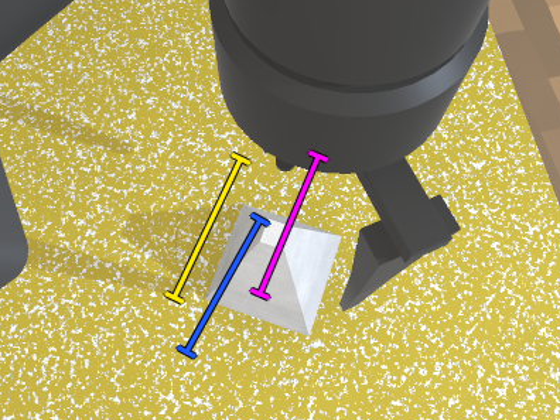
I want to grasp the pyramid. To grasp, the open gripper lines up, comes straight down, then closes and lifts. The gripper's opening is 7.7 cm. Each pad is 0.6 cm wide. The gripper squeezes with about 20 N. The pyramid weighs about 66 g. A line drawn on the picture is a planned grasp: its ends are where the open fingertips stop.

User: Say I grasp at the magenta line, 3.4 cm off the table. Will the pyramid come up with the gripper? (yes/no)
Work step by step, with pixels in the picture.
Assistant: Open fingertips: (259, 294) and (318, 156)
Way in: clear.
The fingers overlap it by 2.0 cm from their tips.
Width at the pads: 2.8 cm
Once gripped, the pads press on it about 25° from head-on.
Weight: about 66 g
Center of mass: (275, 258), 0.2 cm horizontally from the middle of where it's gripped
The pads can hold that.
Answer: yes
